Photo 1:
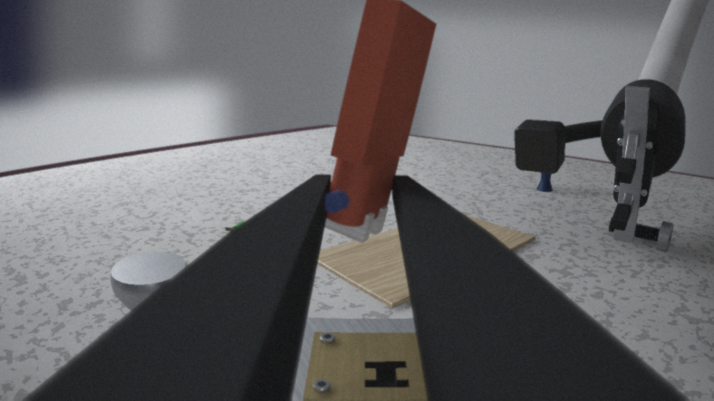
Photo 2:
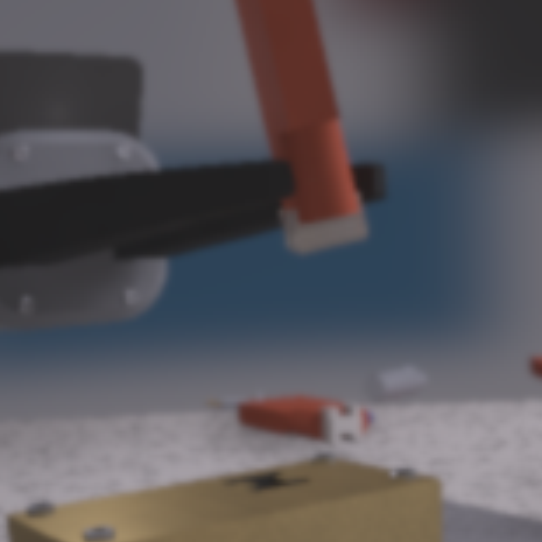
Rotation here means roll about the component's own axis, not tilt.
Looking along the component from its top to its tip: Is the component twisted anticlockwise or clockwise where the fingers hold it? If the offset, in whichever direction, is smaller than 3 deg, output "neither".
Clockwise
